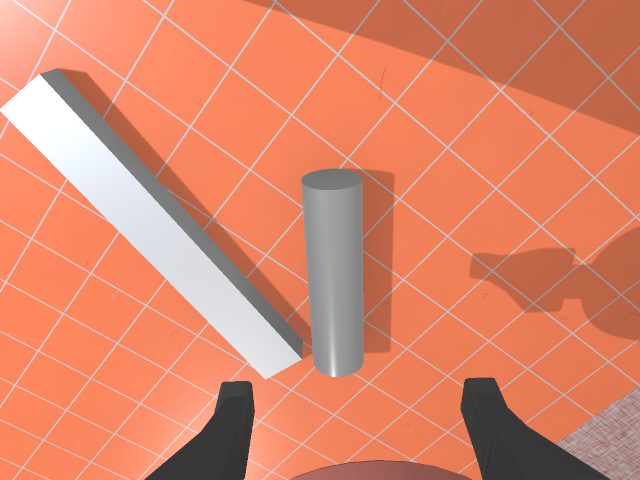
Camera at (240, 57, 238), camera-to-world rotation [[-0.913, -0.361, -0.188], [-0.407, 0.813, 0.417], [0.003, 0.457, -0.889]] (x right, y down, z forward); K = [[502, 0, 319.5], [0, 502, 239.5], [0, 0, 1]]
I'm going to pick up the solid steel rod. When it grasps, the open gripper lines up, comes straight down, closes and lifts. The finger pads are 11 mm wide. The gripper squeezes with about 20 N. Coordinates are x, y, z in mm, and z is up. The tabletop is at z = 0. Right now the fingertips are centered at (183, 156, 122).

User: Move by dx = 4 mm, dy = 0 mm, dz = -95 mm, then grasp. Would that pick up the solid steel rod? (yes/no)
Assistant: no

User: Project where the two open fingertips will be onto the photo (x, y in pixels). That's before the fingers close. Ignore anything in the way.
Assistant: (269, 247) and (404, 245)

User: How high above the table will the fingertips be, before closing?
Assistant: 28 mm
